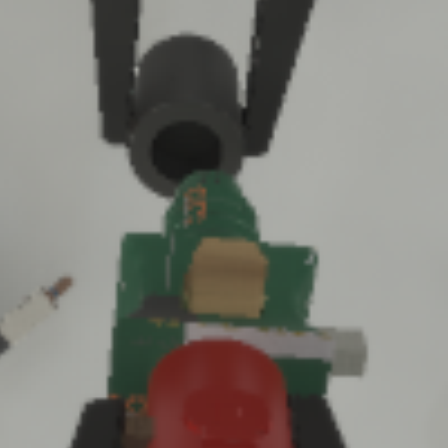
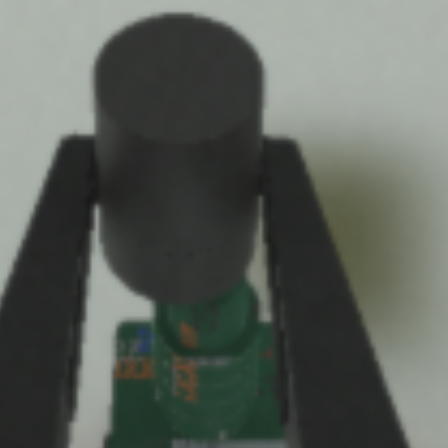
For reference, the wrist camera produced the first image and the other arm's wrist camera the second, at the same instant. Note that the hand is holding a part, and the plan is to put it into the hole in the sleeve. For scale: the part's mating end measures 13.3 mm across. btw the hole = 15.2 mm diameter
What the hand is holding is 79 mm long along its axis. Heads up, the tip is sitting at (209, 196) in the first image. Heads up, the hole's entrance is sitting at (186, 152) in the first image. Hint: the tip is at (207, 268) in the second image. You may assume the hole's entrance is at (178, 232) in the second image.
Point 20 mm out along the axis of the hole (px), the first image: (186, 207)
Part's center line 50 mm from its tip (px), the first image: (215, 376)
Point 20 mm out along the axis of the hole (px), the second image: (177, 315)
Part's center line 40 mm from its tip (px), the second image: (204, 418)
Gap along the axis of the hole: 12 mm
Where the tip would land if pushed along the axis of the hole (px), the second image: (209, 218)
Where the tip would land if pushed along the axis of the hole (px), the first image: (208, 164)

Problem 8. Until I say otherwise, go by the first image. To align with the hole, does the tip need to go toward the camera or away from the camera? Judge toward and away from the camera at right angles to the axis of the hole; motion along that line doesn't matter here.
Toward

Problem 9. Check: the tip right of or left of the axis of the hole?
Right

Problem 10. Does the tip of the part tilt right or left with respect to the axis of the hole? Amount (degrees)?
0 degrees

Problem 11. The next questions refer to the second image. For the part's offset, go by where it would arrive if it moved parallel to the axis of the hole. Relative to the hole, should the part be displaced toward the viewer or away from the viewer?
Toward the viewer

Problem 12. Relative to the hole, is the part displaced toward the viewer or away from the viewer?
Away from the viewer
